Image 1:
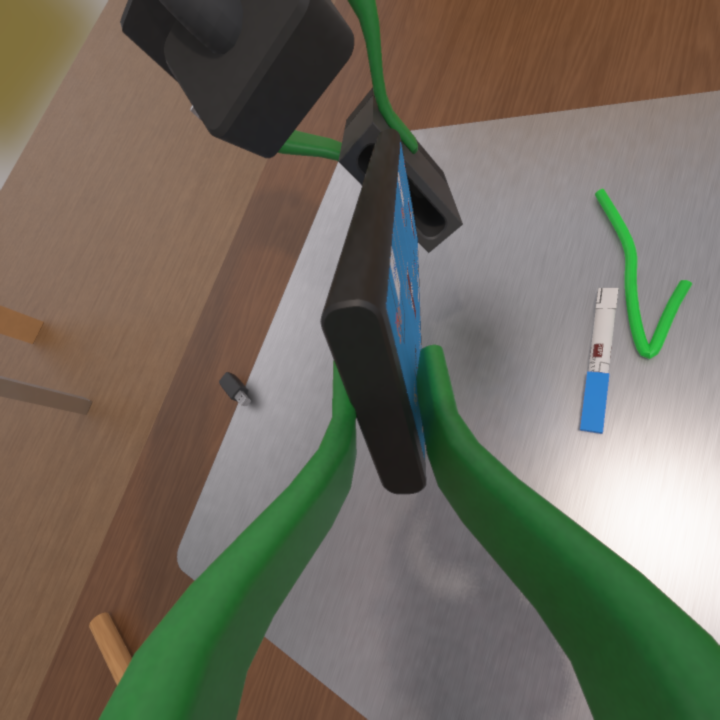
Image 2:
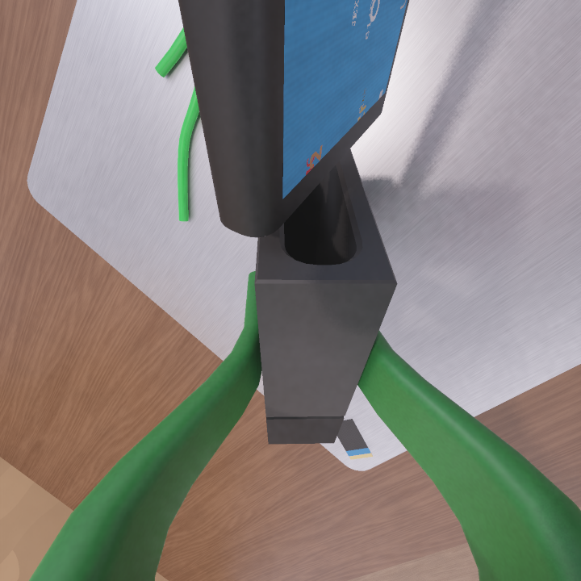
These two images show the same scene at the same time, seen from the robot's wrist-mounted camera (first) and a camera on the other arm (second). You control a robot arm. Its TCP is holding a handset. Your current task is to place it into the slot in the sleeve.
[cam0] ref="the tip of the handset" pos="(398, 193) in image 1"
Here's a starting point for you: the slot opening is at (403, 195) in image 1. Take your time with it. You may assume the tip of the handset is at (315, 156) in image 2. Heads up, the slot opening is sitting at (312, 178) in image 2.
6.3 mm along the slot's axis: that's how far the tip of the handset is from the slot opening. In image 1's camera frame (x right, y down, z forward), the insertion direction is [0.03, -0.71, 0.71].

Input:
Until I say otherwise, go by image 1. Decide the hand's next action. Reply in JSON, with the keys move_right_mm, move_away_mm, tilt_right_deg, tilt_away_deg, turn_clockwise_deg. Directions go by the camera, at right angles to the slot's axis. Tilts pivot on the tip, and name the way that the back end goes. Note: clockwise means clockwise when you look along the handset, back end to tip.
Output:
{"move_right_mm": 2.1, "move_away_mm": 3.5, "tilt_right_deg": 3, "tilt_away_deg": 5, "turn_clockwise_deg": -31}

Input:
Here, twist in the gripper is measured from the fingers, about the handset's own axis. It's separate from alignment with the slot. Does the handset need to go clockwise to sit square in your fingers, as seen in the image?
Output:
Yes

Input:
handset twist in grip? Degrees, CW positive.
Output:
-14°

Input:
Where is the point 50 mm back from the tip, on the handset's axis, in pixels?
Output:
(395, 240)

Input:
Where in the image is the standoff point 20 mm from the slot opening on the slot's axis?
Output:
(406, 214)

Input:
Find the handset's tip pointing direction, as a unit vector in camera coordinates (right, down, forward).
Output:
[0.10, -0.65, 0.75]

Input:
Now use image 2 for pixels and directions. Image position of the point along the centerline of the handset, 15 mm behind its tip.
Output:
(324, 56)

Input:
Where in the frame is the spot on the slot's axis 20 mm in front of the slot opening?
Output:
(321, 57)

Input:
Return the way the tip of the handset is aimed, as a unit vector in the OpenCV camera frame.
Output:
[-0.02, 0.58, 0.81]

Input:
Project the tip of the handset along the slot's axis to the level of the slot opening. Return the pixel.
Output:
(312, 188)

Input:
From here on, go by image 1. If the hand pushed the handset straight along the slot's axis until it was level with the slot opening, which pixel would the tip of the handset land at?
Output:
(398, 188)
